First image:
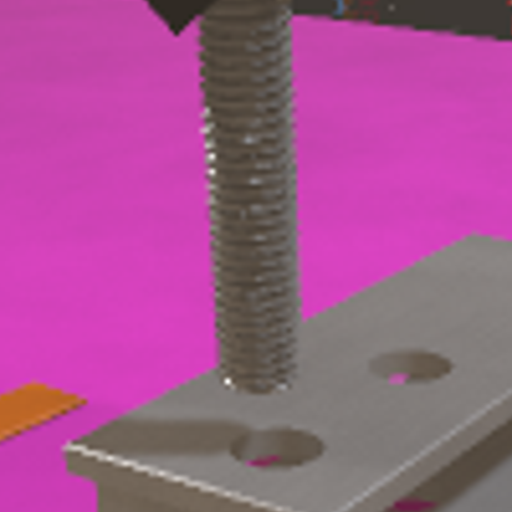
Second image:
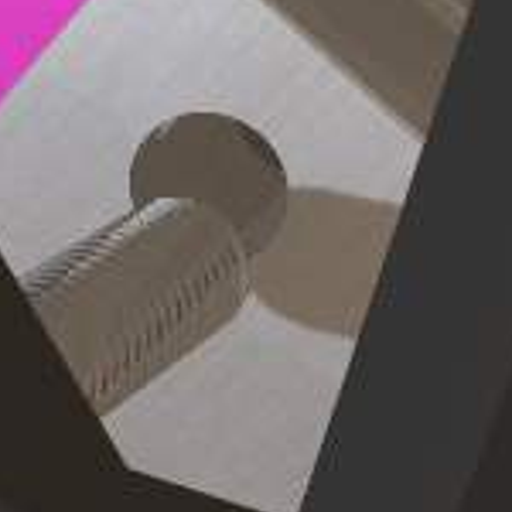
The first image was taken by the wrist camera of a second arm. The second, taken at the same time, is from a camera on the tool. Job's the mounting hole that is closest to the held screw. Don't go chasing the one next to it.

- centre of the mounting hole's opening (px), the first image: [277, 447]
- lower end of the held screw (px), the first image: [261, 374]
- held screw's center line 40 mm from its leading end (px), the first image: [247, 93]
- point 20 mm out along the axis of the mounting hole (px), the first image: [273, 312]
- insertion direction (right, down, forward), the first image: [-0.01, 0.90, 0.43]
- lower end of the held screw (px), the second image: [177, 268]
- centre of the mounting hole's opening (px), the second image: [207, 189]
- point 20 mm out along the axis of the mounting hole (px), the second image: [100, 276]
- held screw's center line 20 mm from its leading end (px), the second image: [71, 338]
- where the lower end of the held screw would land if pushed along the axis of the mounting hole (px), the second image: [227, 225]
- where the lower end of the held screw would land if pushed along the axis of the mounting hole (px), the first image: [263, 439]
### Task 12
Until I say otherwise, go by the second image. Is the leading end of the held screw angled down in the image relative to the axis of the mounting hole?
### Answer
yes
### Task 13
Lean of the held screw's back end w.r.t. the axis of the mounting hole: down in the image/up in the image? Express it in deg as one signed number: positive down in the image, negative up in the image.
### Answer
-6
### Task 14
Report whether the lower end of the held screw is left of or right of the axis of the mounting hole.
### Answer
right
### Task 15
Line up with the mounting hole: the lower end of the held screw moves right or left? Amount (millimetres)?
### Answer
left, 2 mm
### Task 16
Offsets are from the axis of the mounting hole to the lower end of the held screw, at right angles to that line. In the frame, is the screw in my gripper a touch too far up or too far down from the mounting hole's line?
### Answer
down
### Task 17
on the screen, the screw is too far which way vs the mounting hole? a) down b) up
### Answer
a
